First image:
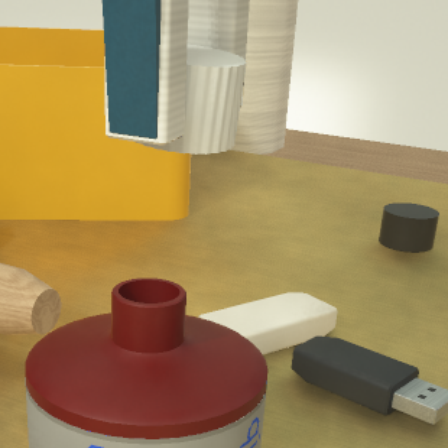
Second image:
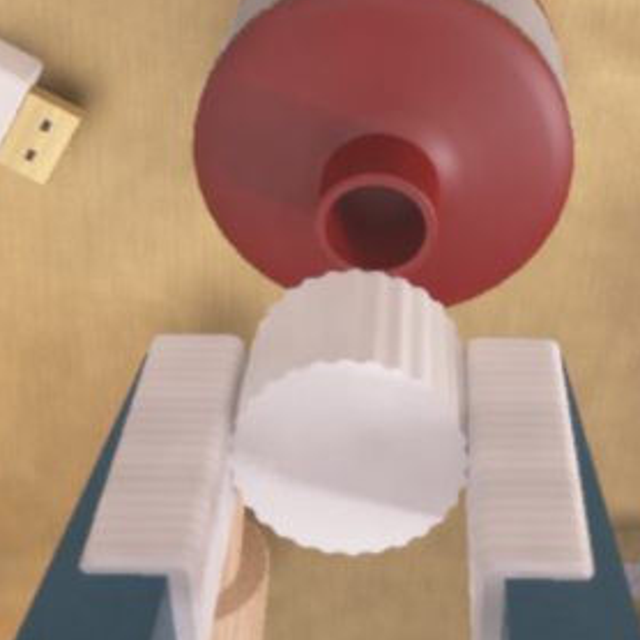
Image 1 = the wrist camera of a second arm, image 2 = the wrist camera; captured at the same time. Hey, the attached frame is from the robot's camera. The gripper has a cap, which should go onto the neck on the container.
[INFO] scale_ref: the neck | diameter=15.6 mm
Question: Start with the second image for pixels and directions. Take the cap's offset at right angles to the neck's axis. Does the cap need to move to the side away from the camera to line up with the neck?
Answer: Yes

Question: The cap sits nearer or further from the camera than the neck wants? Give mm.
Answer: Nearer, 5.6 mm.

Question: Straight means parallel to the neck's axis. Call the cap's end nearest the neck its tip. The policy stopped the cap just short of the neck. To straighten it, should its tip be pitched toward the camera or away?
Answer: Its tip should be pitched toward the camera.

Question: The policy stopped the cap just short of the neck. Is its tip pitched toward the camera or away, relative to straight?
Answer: Its tip is pitched away from the camera.
